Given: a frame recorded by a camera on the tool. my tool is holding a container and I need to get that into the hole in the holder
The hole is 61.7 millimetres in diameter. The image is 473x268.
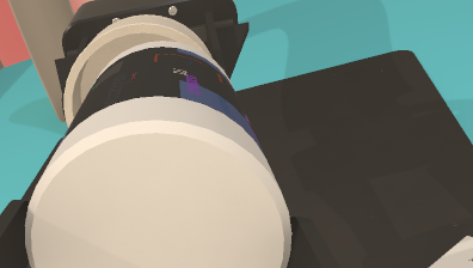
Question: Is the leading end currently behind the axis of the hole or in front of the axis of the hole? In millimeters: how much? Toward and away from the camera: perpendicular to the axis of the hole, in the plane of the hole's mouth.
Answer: In front, 1.1 mm
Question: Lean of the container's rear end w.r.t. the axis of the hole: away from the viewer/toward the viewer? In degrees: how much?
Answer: 0 degrees
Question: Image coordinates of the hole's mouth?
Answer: (141, 108)
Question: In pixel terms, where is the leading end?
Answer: (160, 118)
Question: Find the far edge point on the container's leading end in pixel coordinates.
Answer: (151, 182)
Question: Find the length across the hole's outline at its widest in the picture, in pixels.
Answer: 142 px
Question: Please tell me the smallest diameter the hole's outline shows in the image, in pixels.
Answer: 140 px
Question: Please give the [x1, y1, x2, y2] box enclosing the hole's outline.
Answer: [72, 33, 214, 174]
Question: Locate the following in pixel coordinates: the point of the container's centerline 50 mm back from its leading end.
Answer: (158, 165)
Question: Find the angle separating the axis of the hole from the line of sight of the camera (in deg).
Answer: 16 degrees
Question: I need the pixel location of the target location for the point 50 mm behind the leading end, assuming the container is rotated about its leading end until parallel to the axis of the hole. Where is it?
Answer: (157, 165)
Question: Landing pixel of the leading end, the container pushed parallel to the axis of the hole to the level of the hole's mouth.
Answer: (161, 108)
